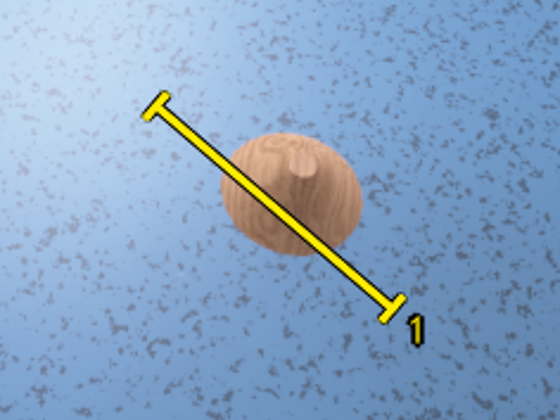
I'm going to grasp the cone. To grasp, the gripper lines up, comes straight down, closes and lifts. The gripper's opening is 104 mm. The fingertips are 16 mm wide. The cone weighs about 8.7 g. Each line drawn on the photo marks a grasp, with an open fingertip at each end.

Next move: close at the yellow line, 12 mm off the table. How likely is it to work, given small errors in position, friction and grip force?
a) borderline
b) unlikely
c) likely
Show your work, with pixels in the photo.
Open fingertips: [156, 106] and [392, 308]
Way in: clear.
The fingers overlap it by 4 mm from their tips.
They meet a corner or a slope.
That's too steep for friction to hold.
Answer: b
